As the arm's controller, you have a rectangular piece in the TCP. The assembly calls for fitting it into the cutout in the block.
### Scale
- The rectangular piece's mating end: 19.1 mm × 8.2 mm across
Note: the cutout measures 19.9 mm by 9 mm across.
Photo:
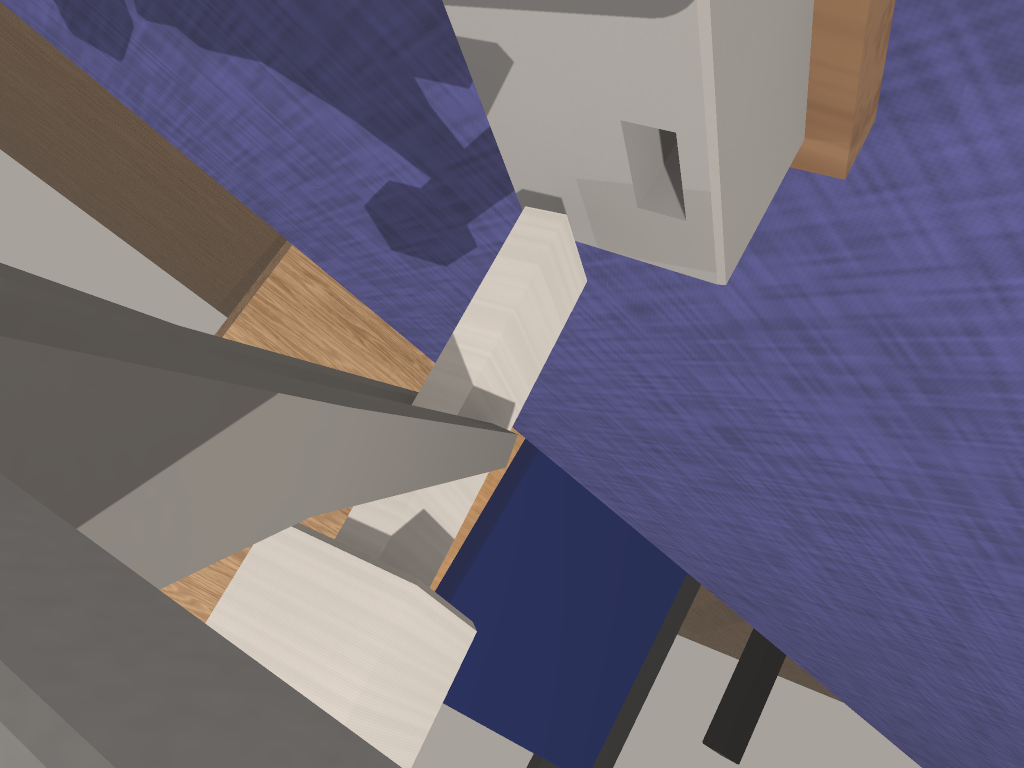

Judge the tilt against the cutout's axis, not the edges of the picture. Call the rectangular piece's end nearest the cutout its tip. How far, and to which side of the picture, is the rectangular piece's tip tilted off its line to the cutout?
3° to the left
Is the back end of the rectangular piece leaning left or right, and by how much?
Right, 3°
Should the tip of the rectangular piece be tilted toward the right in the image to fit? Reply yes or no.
yes
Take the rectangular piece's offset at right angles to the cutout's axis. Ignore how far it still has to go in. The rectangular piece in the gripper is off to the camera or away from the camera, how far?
Away from the camera, 24 mm.
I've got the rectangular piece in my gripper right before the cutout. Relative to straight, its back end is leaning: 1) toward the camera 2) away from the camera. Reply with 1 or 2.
1
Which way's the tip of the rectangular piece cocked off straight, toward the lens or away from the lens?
Away
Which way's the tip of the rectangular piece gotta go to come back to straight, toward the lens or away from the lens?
Toward
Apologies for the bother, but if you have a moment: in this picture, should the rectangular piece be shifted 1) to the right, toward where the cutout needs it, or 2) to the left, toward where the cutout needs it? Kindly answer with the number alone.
1
